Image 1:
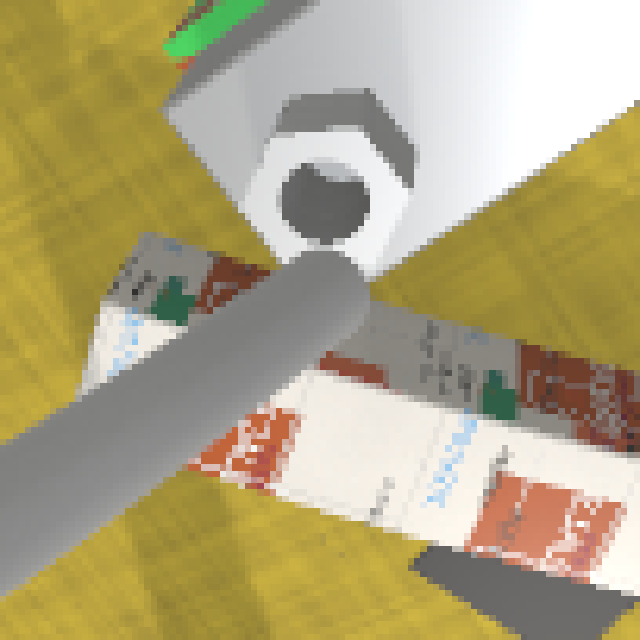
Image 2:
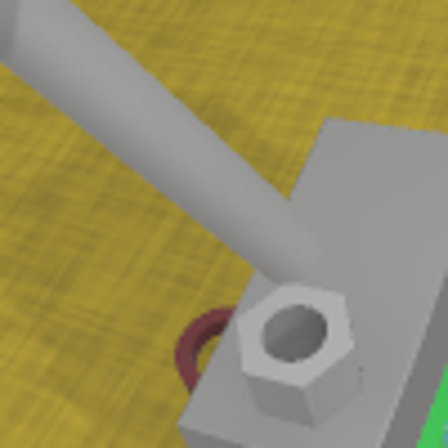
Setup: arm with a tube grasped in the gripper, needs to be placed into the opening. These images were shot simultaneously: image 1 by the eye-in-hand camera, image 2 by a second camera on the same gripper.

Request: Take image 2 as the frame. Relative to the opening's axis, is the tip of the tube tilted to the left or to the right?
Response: right
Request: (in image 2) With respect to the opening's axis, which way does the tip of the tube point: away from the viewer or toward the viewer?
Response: away
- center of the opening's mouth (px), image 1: (324, 202)
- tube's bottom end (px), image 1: (326, 292)
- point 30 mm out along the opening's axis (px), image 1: (283, 334)
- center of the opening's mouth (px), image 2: (294, 333)
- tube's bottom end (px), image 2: (291, 253)
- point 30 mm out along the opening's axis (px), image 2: (253, 203)
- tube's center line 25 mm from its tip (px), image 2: (184, 159)
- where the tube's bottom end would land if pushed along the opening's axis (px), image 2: (313, 330)
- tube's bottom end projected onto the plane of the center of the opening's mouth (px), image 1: (347, 214)
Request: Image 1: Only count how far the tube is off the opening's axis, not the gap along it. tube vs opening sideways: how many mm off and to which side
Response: 2.7 mm, right
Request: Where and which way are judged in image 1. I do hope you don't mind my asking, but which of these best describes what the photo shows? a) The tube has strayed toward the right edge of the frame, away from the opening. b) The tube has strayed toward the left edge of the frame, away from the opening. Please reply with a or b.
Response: a
